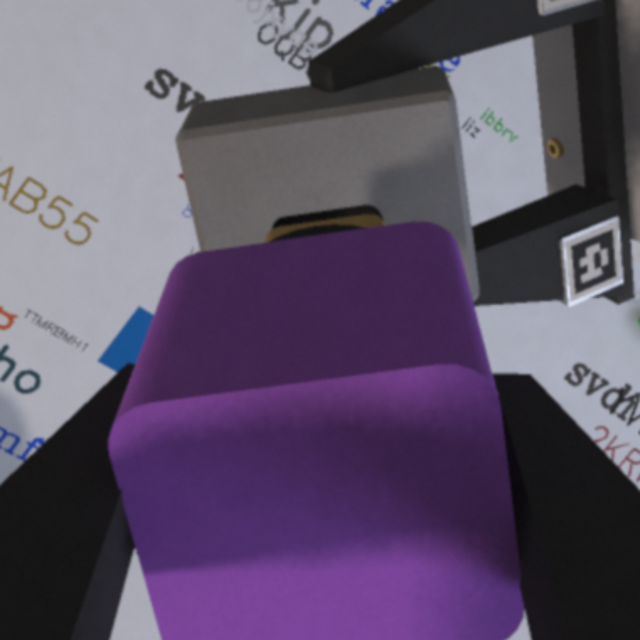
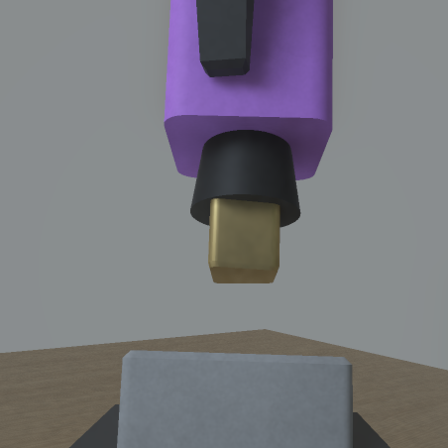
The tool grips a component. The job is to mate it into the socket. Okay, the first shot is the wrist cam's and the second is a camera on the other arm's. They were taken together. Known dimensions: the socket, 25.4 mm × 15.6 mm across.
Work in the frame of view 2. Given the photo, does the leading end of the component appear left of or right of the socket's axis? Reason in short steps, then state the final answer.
Leading end at [243, 276], socket at [213, 355]
Gap along the axis ≈ 18.2 mm
Pushed straight in, it lands at [241, 356]
Its miss has a component of 27.6 px right
Scale that way ≈ 4.43 px/mm
Offset = 27.6 / 4.43 = 6.2 mm
Answer: right

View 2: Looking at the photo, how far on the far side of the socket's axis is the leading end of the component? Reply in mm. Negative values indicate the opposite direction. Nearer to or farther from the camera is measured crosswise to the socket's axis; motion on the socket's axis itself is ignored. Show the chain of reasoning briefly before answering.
View 2: leading end at [243, 276], socket at [213, 355]
View 1: leading end at [330, 260], socket at [330, 248]
Let g be the gap along the axis, d the offset away from view 2's camera, and s the offset to the right in view 2
s ≈ 6.2 mm
In view 2 it looks 18.2 mm out along the axis: 1.0 g - 0.02 d = 18.2
In view 1 it looks 0.0 mm across the axis (right is positive): -0.98 d - 0.2 s = 0.0
Solving: g = 18.2 mm, d = -1.3 mm
Answer: -1.3

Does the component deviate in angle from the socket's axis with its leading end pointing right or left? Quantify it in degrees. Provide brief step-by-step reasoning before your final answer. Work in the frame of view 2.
Leading end at [243, 276]
30 mm back along its center line: [246, 152]
If it were straight, that would be at [246, 152]
The difference has a component of 0.0 px right
At about 4.19 px/mm, that's 0.0 / 4.19 = 0.0 mm
Its tail end leans asin(0.0 / 30) = 0° that way
Answer: 0°

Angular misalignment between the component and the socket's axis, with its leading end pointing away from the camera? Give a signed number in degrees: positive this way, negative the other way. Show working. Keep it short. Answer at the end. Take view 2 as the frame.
Leading end at [243, 276]
30 mm back along its center line: [246, 152]
If it were straight, that would be at [246, 152]
The difference has a component of 0.0 px away from the camera
At about 1.56 px/mm, that's 0.0 / 1.56 = 0.0 mm
Its tail end leans asin(0.0 / 30) = 0° that way
Answer: 0
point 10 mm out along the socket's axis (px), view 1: [330, 272]
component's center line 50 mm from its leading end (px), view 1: [325, 444]
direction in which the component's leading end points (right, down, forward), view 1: [0.01, -0.34, 0.94]
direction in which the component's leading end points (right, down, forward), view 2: [-0.03, 0.98, -0.17]
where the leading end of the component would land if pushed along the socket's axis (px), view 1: [331, 217]
